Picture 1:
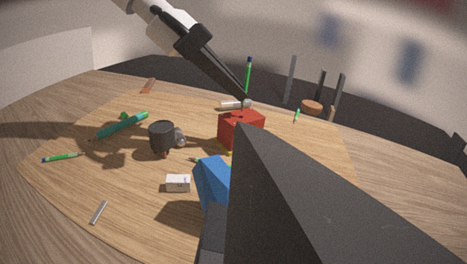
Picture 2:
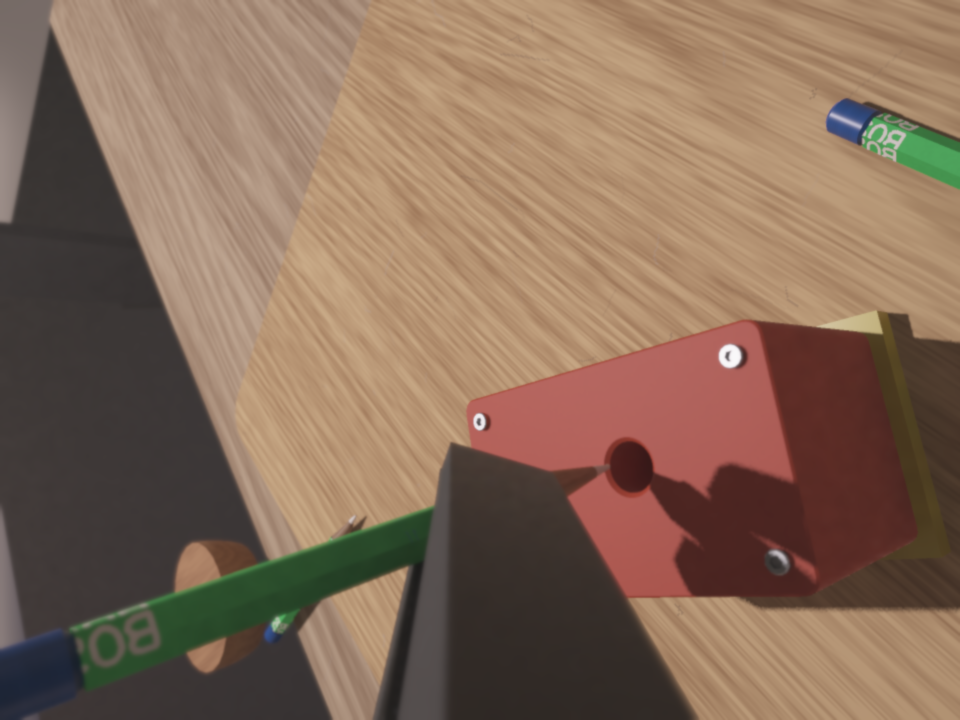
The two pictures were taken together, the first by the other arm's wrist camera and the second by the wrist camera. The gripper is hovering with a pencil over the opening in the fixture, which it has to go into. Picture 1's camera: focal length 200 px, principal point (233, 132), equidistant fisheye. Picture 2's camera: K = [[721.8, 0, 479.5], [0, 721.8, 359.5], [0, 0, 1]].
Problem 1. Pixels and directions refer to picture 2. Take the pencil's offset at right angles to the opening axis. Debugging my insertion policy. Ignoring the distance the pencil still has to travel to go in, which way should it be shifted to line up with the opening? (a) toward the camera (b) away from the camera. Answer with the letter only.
a
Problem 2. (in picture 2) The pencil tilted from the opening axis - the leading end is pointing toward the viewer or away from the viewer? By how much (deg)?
9° toward
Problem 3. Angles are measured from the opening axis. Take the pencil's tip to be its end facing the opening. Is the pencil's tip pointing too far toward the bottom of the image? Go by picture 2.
No
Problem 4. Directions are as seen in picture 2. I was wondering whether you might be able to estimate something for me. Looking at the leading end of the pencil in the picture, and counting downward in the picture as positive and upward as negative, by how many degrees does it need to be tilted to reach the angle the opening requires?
+8°
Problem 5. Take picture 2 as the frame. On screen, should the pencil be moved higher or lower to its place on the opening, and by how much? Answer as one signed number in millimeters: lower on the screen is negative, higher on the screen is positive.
-1 mm
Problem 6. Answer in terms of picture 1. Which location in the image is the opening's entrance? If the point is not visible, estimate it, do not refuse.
(240, 116)
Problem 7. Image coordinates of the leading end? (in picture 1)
(241, 114)
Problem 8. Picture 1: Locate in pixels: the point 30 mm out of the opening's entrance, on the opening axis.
(242, 99)
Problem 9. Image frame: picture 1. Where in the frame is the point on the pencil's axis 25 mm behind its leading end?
(243, 99)
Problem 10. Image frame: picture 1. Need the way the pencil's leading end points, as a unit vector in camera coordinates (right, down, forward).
[-0.14, 0.93, 0.33]
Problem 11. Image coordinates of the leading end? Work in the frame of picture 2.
(608, 466)
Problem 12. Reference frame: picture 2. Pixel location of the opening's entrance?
(628, 467)
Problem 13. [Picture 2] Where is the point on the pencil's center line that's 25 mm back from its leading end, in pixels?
(502, 505)
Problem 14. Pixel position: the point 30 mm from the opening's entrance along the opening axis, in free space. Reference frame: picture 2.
(516, 485)
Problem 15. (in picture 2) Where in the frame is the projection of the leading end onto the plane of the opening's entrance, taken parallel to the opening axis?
(624, 464)
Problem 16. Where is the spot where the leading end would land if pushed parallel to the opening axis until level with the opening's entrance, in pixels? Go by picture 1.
(240, 116)
